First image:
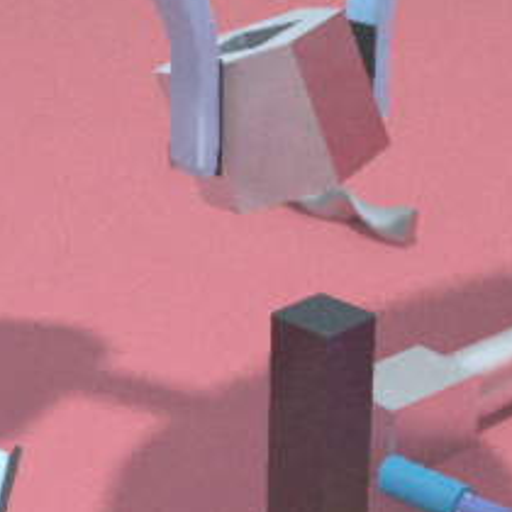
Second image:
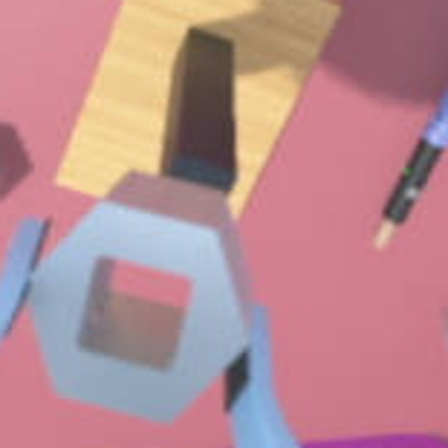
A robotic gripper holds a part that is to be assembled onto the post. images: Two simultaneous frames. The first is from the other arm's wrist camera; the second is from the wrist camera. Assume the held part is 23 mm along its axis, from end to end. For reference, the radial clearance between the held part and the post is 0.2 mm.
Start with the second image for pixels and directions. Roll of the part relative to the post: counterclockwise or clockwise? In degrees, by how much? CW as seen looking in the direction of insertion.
counterclockwise, 9 deg
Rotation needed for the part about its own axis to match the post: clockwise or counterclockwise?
clockwise
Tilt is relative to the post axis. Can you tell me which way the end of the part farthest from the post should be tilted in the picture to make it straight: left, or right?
Right
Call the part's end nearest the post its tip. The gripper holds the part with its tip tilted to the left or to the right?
The tip is tilted to the right.
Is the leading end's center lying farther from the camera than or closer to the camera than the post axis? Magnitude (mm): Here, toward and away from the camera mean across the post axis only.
closer, 3 mm
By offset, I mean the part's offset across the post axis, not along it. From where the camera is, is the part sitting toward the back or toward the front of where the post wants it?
front
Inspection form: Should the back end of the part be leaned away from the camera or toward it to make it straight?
The back end should be leaned 20° away from the camera.
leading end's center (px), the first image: (297, 176)
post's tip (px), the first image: (323, 314)
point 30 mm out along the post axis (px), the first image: (329, 138)
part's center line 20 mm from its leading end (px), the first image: (254, 56)
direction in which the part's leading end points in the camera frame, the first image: [0.33, 0.92, 0.22]
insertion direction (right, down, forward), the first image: [-0.02, 0.95, 0.30]
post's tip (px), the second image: (195, 191)
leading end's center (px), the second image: (158, 260)
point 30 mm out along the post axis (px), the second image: (190, 299)
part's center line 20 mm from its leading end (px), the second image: (137, 306)
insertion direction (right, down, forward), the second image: [0.00, -0.42, 0.91]
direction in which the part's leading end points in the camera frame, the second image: [0.06, -0.07, 1.00]
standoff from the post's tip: 25 mm
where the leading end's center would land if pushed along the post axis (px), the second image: (167, 175)
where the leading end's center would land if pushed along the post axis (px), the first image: (293, 322)
